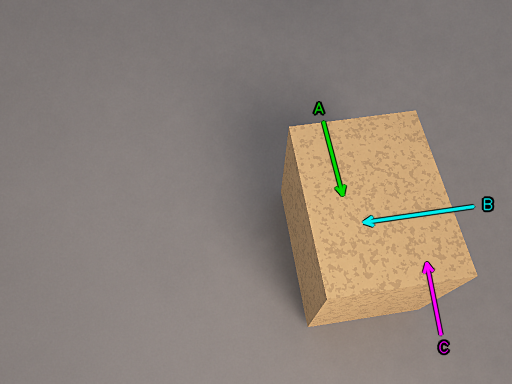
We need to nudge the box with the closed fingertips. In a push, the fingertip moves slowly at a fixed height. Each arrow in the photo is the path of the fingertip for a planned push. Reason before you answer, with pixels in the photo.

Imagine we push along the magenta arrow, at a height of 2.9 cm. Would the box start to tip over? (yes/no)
Center of mass: [358, 225]
Path: [440, 334] to [426, 263]
The push is 2.9 cm up, and the edge of the base is 5.4 cm past the center of mass.
Tipping takes table friction over about 1.9, and most tables have less.
Answer: no
